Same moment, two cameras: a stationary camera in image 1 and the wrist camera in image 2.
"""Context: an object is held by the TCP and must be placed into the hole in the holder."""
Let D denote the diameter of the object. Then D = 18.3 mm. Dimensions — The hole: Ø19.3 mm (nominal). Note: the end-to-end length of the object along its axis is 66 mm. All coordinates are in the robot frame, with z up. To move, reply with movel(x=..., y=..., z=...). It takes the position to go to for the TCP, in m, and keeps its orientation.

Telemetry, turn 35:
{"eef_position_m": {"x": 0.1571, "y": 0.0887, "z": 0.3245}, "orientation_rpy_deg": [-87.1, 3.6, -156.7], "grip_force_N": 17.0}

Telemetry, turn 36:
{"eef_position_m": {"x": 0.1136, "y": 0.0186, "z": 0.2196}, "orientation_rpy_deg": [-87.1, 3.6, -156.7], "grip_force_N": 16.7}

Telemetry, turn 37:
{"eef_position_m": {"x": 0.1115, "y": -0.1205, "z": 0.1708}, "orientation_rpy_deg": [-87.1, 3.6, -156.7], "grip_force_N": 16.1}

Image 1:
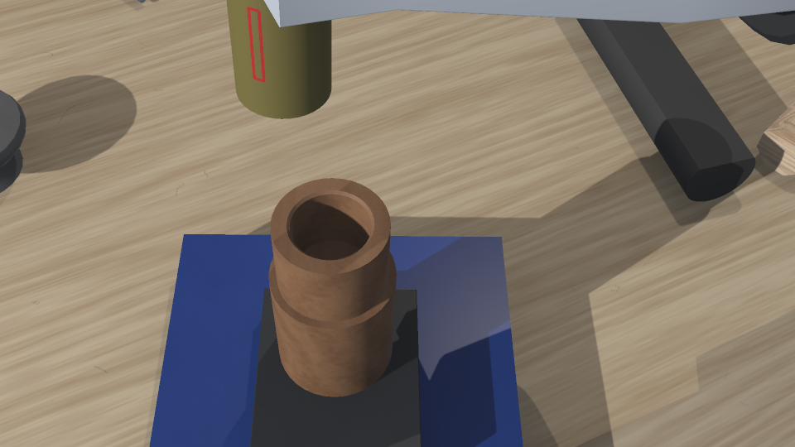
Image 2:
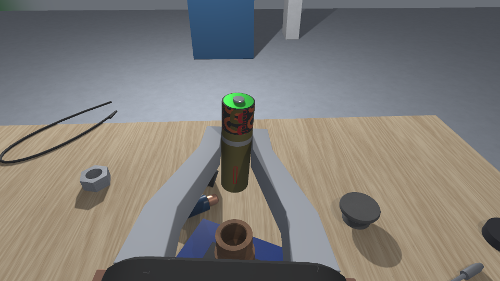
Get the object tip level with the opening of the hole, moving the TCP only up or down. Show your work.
Now at {"x": 0.1115, "y": -0.1205, "z": 0.1708}
Move by {"x": 0.0000, "y": 0.0000, "z": -0.0456}
x: 0.1115 + 0.0000 = 0.1115
y: -0.1205 + 0.0000 = -0.1205
z: 0.1708 - 0.0456 = 0.1252
=> movel(x=0.1115, y=-0.1205, z=0.1252)
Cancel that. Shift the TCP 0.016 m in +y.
movel(x=0.1115, y=-0.1045, z=0.1708)
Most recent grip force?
16.1 N
